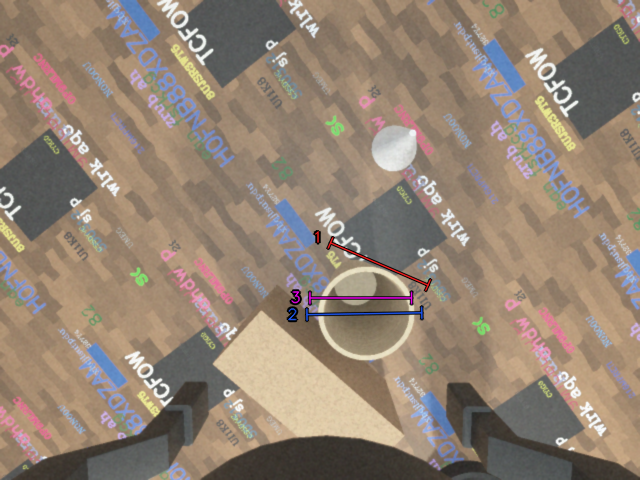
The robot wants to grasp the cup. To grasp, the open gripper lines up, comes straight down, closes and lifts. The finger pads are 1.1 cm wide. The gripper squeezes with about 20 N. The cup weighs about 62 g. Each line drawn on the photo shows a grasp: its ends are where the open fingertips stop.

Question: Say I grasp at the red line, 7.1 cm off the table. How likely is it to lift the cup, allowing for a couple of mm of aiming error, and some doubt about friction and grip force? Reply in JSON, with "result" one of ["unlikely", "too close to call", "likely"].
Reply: {"result": "unlikely"}
